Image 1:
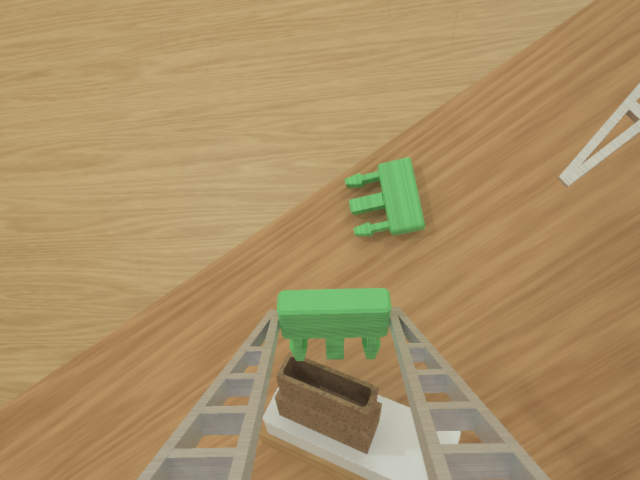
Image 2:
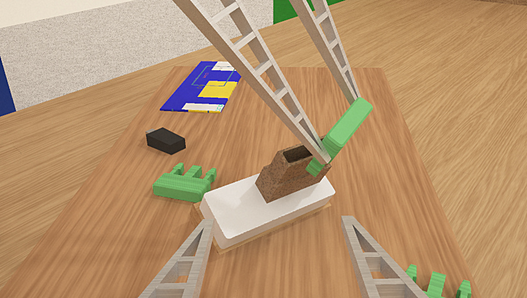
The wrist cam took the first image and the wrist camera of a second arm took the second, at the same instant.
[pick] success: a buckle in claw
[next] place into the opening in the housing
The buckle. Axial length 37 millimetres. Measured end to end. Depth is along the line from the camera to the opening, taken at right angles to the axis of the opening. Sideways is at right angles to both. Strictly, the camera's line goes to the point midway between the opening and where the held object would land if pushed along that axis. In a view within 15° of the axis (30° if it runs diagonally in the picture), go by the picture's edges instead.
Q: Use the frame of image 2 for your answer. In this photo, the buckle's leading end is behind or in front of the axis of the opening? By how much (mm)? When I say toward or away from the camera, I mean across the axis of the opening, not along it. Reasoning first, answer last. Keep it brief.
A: Image 2: leading end at (323, 156), opening at (309, 149)
Image 1: leading end at (335, 351), opening at (326, 381)
Let g be the gap along the axis, d the offset away from image 2's camera, and s the offset to the right in image 2
s ≈ 9.0 mm
In image 2 it looks 0.9 mm out along the axis: 0.65 g + 0.76 d - 0.02 s = 0.9
In image 1 it looks 4.1 mm across the axis (right is positive): -1.0 d - 0.03 s = 4.1
Solving: g = 6.8 mm, d = -4.4 mm
So: In front, 4.4 mm
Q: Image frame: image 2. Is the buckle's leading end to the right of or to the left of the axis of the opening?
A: Right
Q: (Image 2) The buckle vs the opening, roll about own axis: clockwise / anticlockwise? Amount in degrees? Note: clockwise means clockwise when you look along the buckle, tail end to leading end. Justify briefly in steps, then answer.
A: Across its leading end, its midline runs from (318, 152) to (328, 160)
Matched to the opening, that would run from (320, 151) to (326, 161)
So it's rolled about 24° anticlockwise
So: Anticlockwise, 24°
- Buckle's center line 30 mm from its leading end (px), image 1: (333, 310)
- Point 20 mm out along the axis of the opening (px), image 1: (325, 357)
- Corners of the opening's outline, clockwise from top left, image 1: (290, 355), (373, 389), (365, 408), (281, 373)
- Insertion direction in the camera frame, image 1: [0.04, 0.65, 0.76]
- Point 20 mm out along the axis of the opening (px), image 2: (322, 130)
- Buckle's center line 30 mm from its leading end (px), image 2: (346, 127)
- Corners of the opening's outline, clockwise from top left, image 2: (281, 152), (329, 136), (336, 146), (289, 164)
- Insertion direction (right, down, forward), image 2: [-0.28, 0.55, 0.79]
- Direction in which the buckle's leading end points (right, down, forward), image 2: [-0.30, 0.53, 0.79]
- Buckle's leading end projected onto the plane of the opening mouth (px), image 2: (319, 162)
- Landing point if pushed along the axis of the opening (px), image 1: (335, 359)
